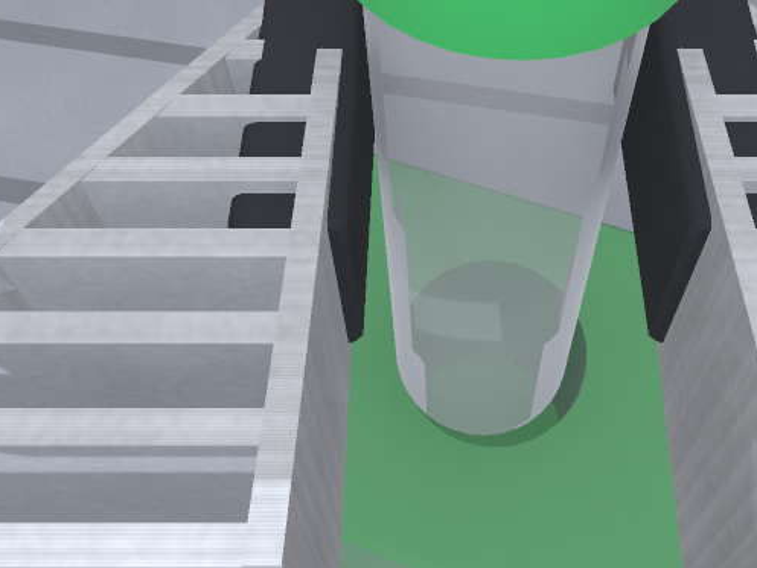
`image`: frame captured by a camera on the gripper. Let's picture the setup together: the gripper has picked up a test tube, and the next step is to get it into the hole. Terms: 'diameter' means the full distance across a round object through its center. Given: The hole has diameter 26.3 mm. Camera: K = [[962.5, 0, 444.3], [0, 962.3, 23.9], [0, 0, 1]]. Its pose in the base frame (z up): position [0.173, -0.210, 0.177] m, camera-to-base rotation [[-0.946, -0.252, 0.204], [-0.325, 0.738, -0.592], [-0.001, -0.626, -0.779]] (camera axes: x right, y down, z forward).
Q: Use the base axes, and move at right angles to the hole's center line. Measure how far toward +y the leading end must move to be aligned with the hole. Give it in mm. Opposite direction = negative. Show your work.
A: Move to the right ≈ 1.6 mm, along [-0.98, -0.21, 0.00]
Move further from the camera ≈ 0.7 mm, along [0.21, -0.98, 0.00]
y: 1.6 × -0.21 + 0.7 × -0.98 = -1.0 mm
Answer: -1.0
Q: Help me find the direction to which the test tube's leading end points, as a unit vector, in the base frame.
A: [-0.01, 0.03, -1.00]
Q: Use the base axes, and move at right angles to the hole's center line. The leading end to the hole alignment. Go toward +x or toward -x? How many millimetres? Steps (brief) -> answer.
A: Move to the right ≈ 1.6 mm, along [-0.98, -0.21, 0.00]
Move further from the camera ≈ 0.7 mm, along [0.21, -0.98, 0.00]
x: 1.6 × -0.98 + 0.7 × 0.21 = -1.4 mm
Answer: 1.4 mm -x
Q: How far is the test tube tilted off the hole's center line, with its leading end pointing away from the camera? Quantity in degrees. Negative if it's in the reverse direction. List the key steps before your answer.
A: If it were straight, the test tube would be seen about 20° from end-on
It's seen about 22° from end-on
Its rear end leans 22 - 20 = 2° further from the camera, so its leading end points nearer to the camera
Answer: -2
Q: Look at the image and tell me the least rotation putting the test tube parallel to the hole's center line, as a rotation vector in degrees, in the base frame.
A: [-2, -1, 0]
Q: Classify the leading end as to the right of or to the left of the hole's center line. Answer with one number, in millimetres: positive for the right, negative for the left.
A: -1.6
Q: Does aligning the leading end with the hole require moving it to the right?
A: yes
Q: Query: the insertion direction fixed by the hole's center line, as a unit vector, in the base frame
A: [0.00, 0.00, -1.00]
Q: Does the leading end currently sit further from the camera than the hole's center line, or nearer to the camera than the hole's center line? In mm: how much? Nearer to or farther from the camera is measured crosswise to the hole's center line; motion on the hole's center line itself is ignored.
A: 0.7 mm nearer
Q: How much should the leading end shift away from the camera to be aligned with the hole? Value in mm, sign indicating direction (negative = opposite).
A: +0.7
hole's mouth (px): (492, 348)
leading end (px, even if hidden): (480, 350)
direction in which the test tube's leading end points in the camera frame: [0.00, 0.65, 0.76]
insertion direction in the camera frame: [0.00, 0.63, 0.78]
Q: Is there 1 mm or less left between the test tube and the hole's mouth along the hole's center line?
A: yes
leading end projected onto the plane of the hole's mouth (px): (480, 351)
